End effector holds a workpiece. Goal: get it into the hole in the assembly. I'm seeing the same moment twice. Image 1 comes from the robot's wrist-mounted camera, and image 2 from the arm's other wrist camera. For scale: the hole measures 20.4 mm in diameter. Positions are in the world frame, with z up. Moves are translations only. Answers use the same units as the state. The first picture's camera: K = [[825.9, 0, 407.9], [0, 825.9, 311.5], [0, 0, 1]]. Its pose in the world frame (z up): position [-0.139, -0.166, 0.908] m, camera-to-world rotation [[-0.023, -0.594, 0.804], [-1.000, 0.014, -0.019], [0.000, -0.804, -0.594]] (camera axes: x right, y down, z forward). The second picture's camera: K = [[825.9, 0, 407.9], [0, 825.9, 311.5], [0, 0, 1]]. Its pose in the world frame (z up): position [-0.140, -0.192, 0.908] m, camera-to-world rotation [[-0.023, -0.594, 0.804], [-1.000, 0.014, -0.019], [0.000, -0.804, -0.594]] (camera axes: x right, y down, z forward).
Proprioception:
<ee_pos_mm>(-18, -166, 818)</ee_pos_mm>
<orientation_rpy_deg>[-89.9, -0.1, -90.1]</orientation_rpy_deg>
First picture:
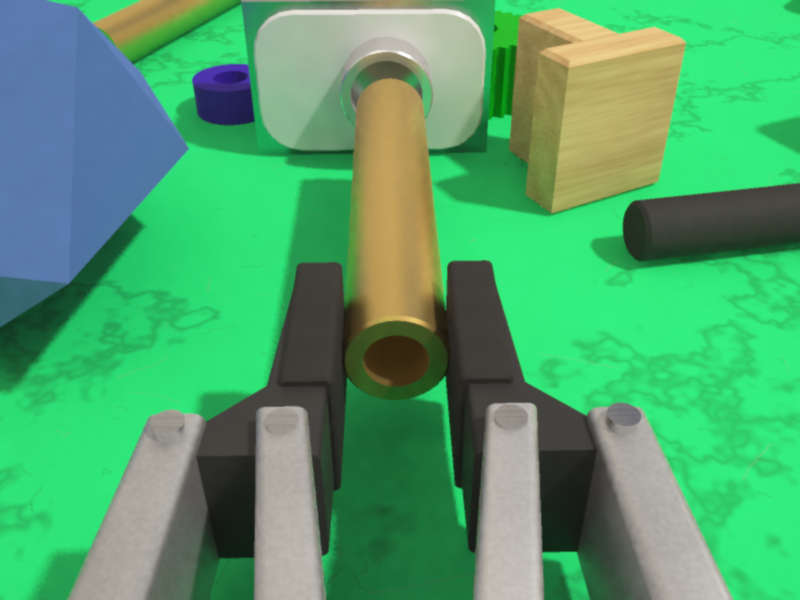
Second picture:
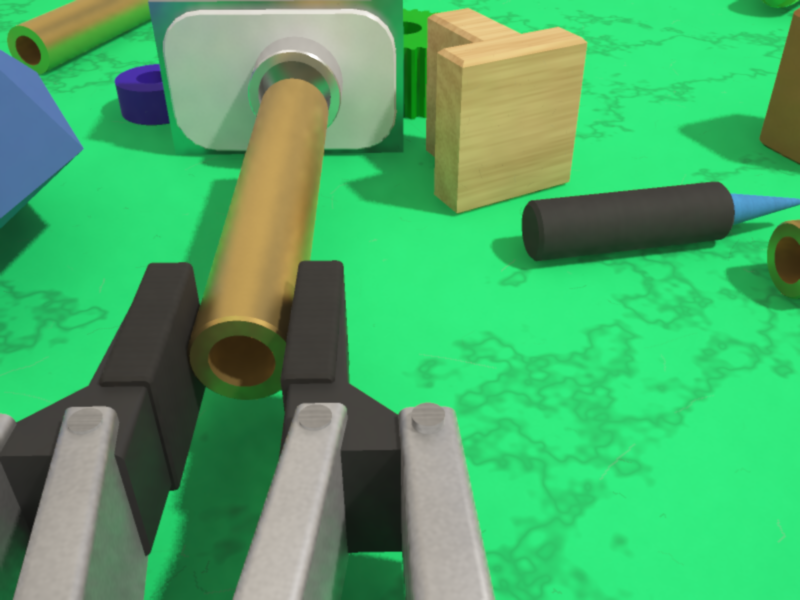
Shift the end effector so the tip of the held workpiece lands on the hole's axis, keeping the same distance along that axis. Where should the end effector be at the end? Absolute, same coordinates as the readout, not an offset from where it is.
(-18, -165, 818)
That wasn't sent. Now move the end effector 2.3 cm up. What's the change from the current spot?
(0, 0, 23)
